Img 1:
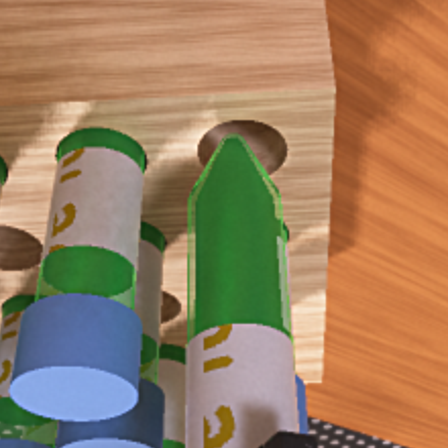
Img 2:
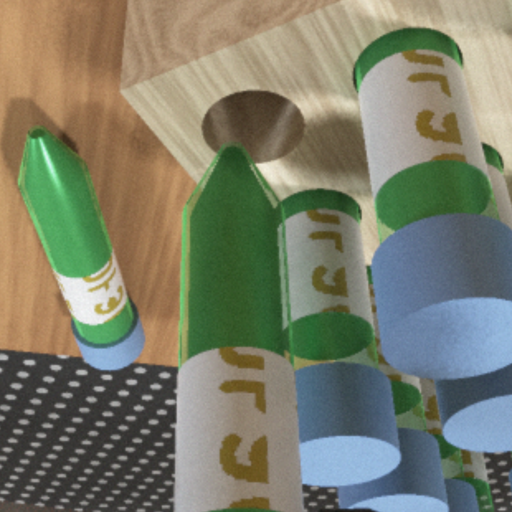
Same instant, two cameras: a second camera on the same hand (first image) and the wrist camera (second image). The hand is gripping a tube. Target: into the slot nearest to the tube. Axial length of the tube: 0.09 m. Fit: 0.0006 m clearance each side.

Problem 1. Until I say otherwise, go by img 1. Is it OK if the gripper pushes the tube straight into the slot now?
No. Shift the tube 1.8 mm to the right and 4.8 mm away from the viewer. Then slide it straight in.
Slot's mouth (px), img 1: [242, 152]
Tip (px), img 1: [232, 140]
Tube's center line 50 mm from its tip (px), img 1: [240, 381]
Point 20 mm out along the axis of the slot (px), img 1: [244, 233]
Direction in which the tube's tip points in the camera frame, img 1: [-0.05, -0.81, 0.59]
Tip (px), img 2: [232, 149]
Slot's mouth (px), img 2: [253, 128]
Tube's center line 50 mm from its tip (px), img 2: [237, 410]
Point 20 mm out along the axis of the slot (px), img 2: [257, 220]
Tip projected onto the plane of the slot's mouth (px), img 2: [232, 143]
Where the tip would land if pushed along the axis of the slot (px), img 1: [232, 135]
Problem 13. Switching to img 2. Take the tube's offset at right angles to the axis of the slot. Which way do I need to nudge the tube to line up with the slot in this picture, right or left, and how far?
Right, 3.7 mm
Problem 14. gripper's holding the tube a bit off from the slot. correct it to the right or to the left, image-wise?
to the right
